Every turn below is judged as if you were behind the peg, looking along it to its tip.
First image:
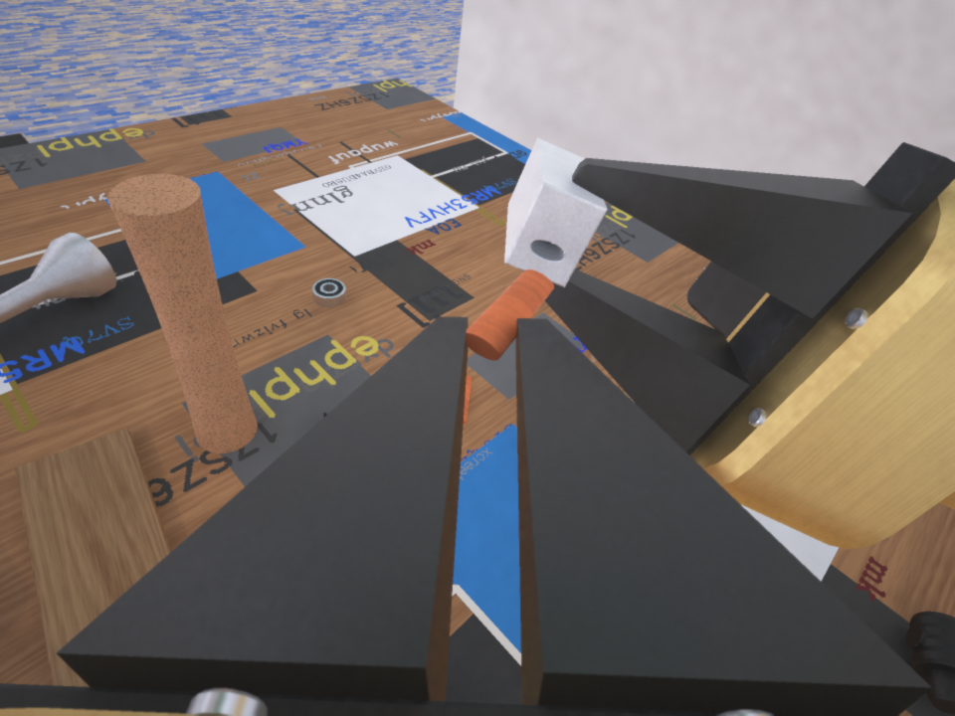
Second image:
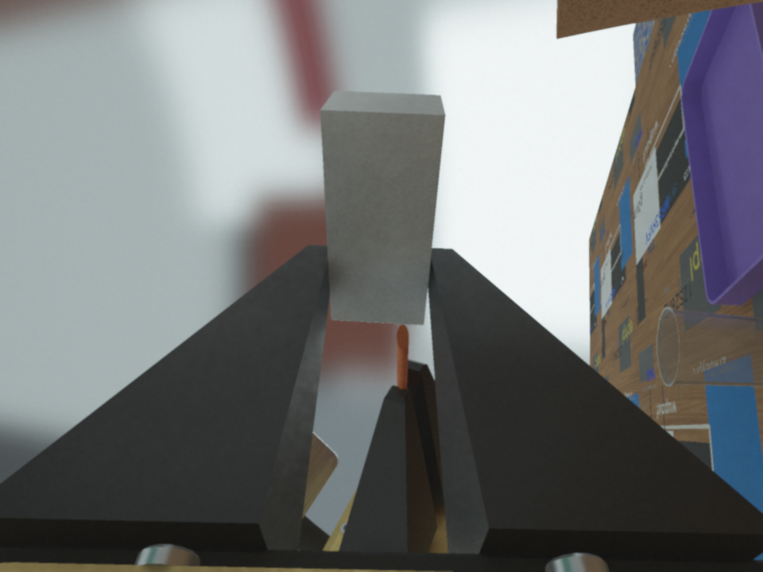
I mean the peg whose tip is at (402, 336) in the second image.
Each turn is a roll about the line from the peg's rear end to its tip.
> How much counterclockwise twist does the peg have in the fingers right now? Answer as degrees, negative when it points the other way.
-24.4
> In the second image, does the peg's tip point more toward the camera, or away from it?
Toward
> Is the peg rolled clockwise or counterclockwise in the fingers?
Clockwise
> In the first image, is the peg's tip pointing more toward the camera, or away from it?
Away
